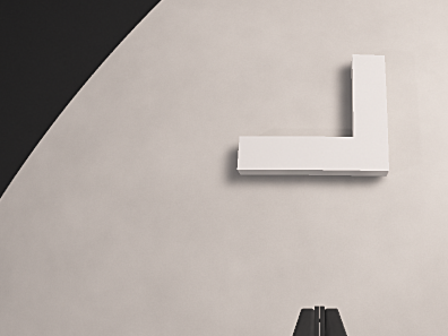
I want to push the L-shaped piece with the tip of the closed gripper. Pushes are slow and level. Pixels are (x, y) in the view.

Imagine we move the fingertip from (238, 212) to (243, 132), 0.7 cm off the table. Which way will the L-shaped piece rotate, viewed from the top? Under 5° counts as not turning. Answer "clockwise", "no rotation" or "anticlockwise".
clockwise
